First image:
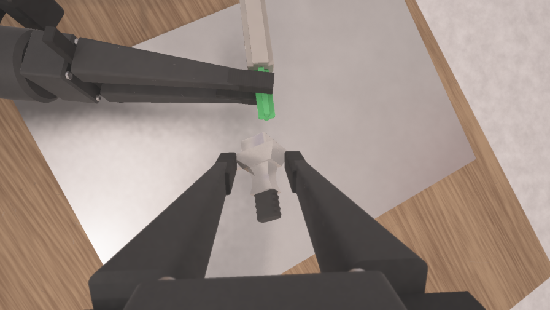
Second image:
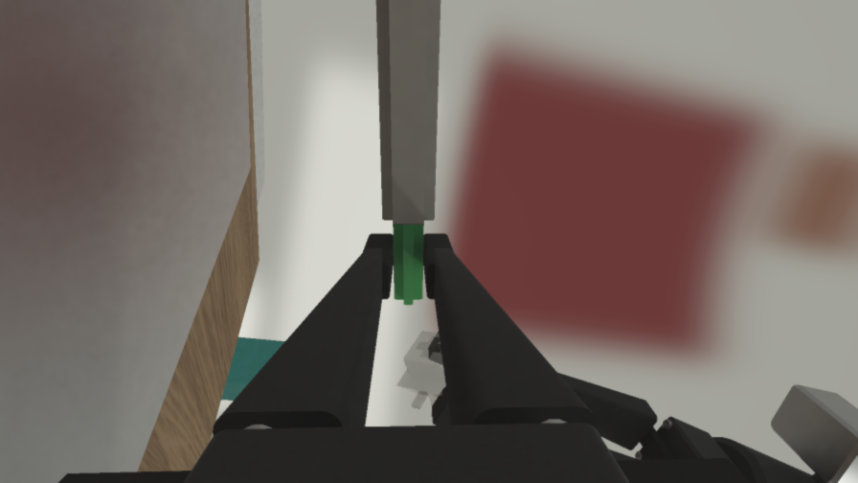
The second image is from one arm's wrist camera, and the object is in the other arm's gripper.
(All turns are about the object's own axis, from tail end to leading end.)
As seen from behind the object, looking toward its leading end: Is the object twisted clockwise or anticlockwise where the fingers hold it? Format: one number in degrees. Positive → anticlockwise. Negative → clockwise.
30
